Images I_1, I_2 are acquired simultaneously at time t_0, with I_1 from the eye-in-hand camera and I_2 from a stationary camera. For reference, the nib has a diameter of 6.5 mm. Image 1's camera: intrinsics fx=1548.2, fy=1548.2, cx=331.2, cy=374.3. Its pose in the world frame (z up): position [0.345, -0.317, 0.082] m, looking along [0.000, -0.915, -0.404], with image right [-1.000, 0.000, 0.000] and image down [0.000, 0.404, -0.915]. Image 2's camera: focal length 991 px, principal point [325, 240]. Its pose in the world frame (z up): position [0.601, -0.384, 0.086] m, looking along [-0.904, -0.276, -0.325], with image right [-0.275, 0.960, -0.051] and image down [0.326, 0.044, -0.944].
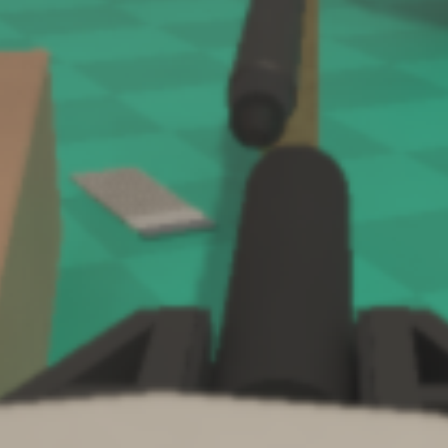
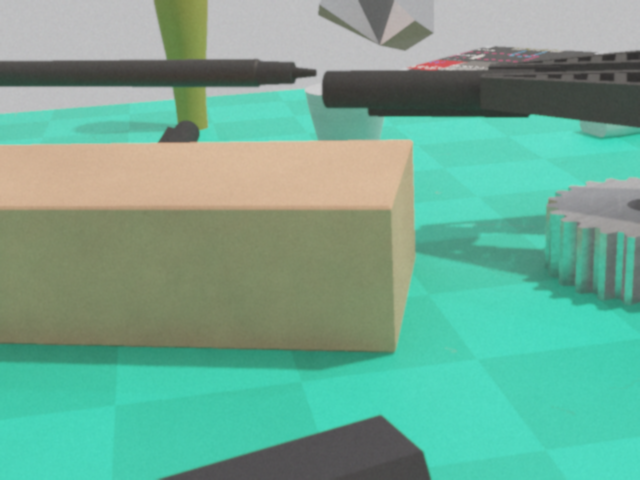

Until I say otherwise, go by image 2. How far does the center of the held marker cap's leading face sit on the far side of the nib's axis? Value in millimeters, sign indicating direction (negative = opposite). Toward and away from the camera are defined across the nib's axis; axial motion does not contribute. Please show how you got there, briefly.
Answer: Image 2: leading end at [326, 89], nib at [315, 72]
Image 1: leading end at [297, 194], nib at [254, 137]
Let g be the gap along the axis, d the offset away from image 2's camera, and s the offset downward in image 2
s ≈ 4.3 mm
In image 2 it looks 2.8 mm out along the axis: 0.96 g + 0.29 d = 2.8
In image 1 it looks 4.9 mm across the axis (right is positive): 1.0 d + 0.01 s = 4.9
Solving: g = 1.4 mm, d = 4.9 mm
Final answer: 4.9
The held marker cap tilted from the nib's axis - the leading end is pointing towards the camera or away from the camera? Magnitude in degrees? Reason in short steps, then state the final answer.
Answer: If it were straight, the held marker cap would be seen about 74° from end-on
It's seen about 74° from end-on
Its back end leans 74 - 74 = 0°
Final answer: 0 degrees
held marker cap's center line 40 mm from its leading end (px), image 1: [285, 360]
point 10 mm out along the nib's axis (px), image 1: [249, 167]
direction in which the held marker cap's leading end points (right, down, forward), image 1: [0.00, -0.40, 0.91]
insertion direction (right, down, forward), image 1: [0.00, -0.40, 0.91]
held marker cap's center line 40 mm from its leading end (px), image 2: [476, 89]
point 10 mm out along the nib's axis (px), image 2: [352, 72]
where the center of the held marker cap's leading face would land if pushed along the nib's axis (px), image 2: [321, 89]
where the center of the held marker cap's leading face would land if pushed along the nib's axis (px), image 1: [297, 189]
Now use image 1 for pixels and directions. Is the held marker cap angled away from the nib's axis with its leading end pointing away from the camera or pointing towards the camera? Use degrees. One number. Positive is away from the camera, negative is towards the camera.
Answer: 0
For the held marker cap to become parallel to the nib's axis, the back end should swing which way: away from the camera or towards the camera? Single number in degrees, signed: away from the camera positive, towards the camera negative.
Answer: 0
